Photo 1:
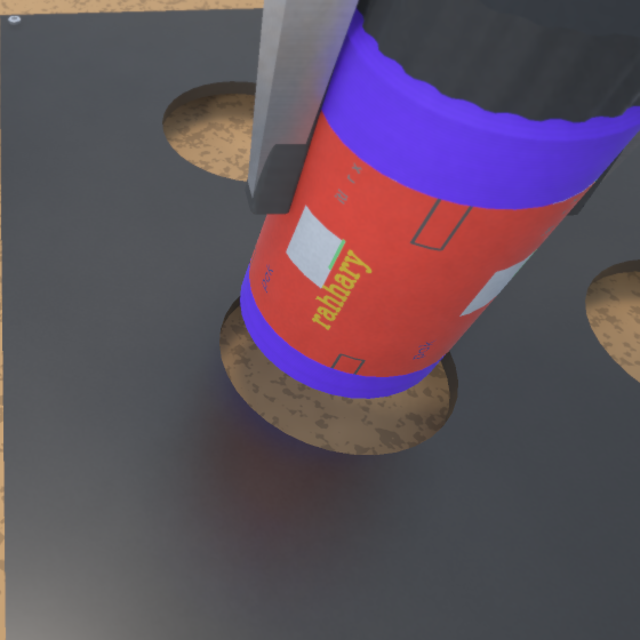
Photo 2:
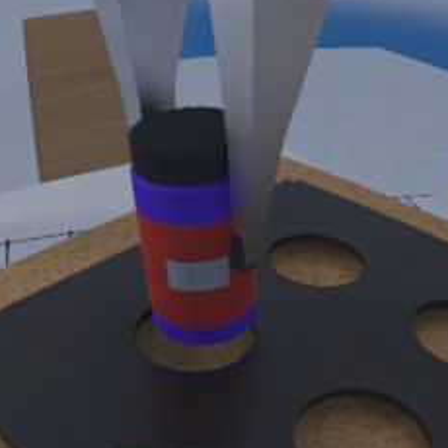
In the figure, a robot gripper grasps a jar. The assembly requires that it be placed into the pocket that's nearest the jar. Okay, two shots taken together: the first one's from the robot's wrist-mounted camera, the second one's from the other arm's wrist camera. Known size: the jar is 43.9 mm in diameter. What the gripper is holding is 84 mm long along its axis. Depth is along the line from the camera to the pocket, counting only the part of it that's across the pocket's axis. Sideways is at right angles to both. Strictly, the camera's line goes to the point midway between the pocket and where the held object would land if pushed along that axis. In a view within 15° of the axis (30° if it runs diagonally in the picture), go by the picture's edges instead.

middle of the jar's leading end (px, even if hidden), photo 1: [337, 315]
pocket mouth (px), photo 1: [335, 354]
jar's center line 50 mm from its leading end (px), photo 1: [437, 143]
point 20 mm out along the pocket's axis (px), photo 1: [364, 293]
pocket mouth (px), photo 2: [194, 330]
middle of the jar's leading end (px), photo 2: [205, 313]
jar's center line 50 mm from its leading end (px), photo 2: [195, 212]
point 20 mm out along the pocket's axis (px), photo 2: [194, 291]
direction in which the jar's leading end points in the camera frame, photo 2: [0.06, 0.73, 0.68]
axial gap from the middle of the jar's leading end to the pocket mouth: 6.3 mm
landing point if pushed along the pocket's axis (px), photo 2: [205, 324]
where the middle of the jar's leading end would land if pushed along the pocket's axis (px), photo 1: [329, 334]
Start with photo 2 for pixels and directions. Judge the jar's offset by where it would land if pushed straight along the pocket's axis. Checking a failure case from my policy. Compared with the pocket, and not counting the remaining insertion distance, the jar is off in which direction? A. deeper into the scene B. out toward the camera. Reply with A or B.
A
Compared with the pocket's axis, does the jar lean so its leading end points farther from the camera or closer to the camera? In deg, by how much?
farther, 5°
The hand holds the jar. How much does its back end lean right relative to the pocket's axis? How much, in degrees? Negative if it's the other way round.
-5
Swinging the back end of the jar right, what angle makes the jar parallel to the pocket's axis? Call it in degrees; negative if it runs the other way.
5
